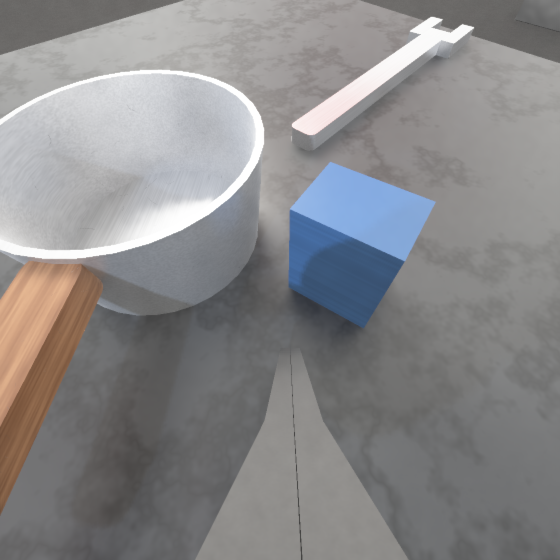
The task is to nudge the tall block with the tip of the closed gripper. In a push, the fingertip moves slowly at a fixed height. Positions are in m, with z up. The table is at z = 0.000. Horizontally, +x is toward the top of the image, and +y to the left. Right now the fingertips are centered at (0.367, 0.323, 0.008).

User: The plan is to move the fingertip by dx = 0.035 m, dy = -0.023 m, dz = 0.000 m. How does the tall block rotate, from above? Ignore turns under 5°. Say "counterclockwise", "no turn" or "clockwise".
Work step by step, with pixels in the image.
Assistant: The push goes from (290, 357) to (331, 292).
In the image, it goes mostly up.
The center of mass is at (348, 252). Projected to the push's height, it's at (340, 277).
The push's line passes through the center of mass.
Pushing up, through the center of mass, slides it with almost no turn.
Answer: no turn
